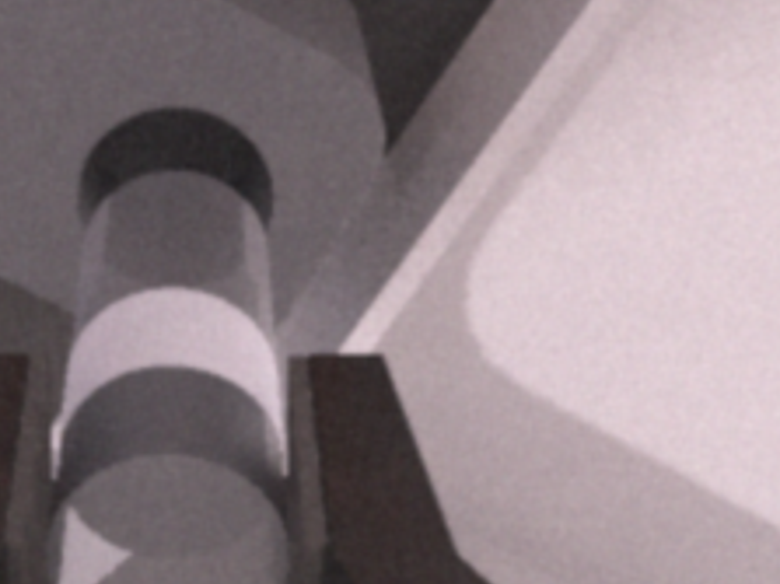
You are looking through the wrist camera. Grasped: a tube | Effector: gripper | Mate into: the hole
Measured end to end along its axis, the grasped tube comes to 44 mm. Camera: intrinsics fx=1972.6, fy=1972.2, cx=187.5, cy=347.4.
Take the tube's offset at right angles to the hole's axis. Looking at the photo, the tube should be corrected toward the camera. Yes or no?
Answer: No
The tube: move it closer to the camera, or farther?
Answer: Farther
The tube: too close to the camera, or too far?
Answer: Too close
